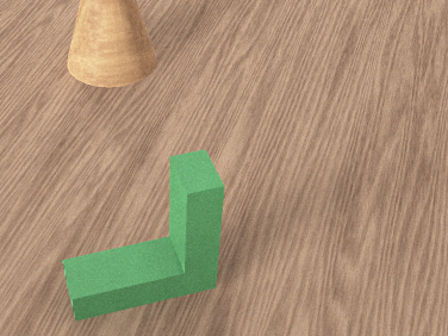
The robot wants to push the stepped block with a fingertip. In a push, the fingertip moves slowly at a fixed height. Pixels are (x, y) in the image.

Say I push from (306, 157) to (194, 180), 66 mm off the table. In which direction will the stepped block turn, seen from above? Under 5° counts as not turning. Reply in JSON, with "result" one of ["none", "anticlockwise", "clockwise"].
{"result": "none"}
